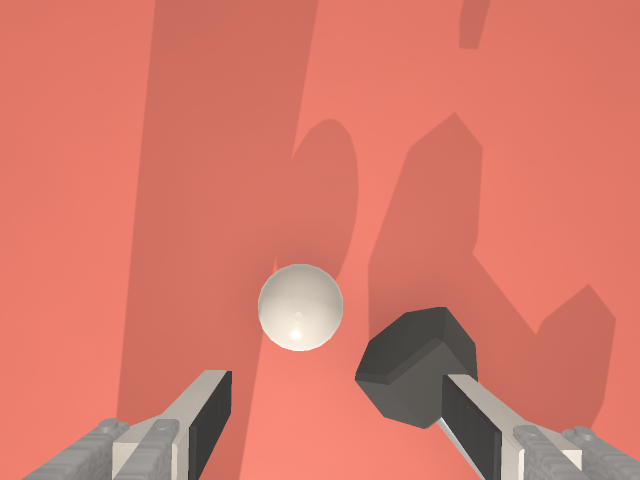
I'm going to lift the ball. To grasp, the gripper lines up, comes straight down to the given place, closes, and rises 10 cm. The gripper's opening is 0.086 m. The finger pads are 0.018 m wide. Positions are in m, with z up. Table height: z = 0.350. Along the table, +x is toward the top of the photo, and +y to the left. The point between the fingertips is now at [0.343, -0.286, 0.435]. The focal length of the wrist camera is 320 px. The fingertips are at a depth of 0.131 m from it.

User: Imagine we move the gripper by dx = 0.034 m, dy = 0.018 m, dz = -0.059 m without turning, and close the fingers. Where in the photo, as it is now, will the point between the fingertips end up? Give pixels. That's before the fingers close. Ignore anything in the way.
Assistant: [300, 289]

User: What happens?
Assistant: It's held firmly, and lifts cleanly.

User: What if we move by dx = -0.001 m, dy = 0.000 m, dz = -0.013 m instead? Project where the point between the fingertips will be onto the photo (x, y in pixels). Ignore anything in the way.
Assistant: [335, 380]

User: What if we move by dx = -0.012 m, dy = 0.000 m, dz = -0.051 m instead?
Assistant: [331, 371]

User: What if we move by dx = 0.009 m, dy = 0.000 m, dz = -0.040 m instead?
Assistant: [332, 341]

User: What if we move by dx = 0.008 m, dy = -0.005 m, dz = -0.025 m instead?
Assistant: [343, 352]
